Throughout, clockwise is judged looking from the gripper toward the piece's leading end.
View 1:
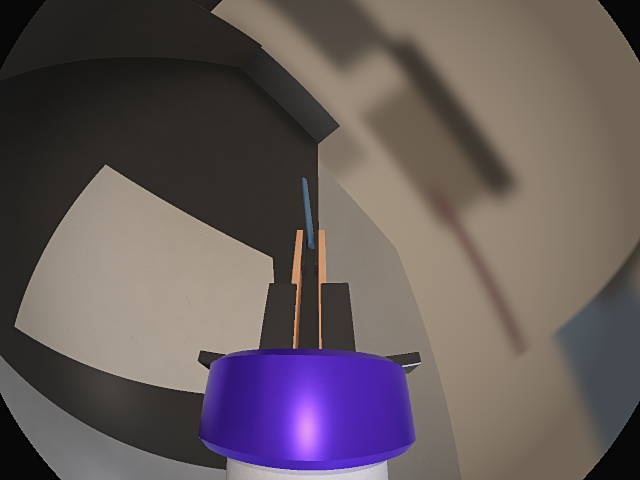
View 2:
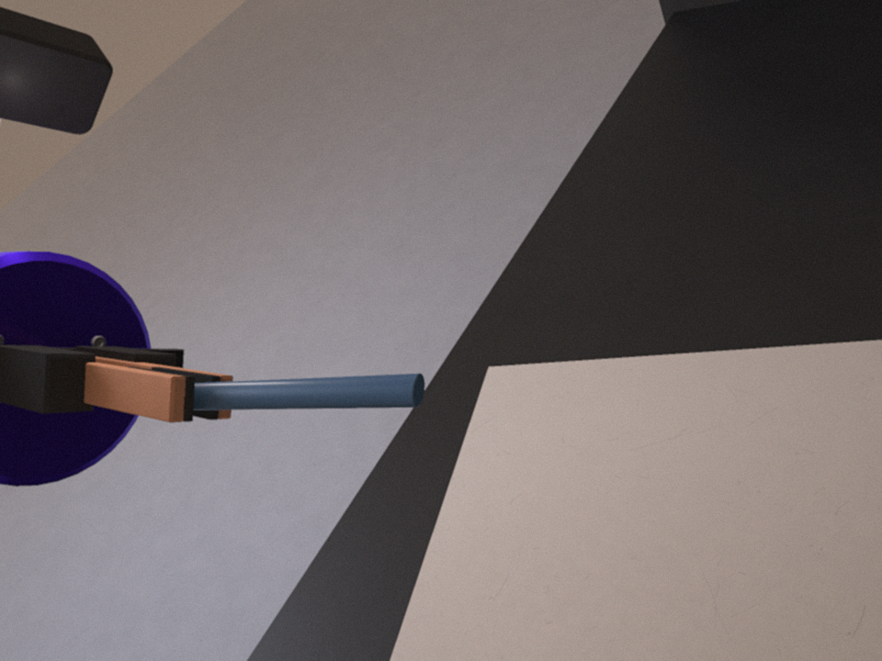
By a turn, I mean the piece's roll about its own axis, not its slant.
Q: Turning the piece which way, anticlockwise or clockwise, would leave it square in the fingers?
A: Clockwise

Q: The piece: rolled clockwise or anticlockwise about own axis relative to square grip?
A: Anticlockwise
